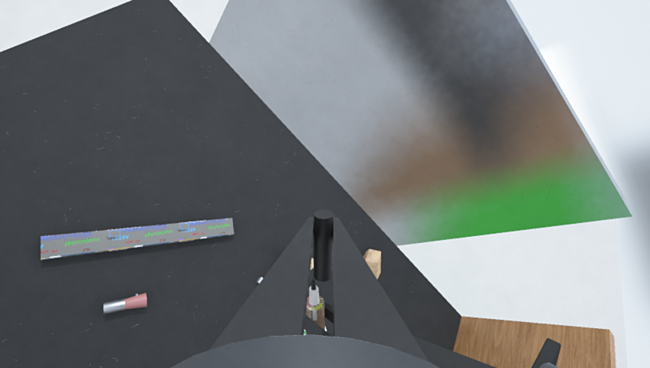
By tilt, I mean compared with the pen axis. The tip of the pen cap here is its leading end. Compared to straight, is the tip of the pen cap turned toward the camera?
Yes
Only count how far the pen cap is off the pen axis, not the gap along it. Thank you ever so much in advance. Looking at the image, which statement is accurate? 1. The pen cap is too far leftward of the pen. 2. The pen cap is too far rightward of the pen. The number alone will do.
2
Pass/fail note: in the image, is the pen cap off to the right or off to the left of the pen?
Off to the right
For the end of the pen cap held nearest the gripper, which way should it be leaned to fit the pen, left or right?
left
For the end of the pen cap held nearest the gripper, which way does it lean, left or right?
right
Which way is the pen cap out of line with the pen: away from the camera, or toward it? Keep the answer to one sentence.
It is out of line toward the camera.
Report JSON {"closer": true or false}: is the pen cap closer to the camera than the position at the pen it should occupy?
{"closer": true}
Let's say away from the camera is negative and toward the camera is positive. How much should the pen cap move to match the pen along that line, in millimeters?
-2.6 mm
